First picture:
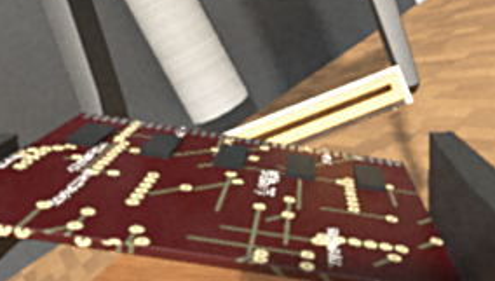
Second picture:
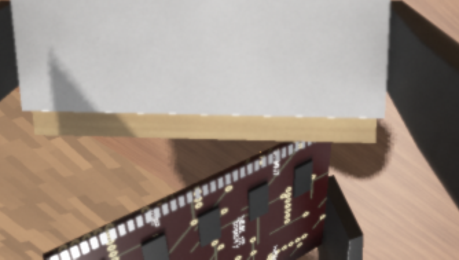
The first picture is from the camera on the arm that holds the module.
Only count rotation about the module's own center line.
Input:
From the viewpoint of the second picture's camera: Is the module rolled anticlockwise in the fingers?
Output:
yes
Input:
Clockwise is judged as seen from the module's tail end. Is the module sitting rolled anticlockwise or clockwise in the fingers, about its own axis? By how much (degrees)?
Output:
9 deg clockwise
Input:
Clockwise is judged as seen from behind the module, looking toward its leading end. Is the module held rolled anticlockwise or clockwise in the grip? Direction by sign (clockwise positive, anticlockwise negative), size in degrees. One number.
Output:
9
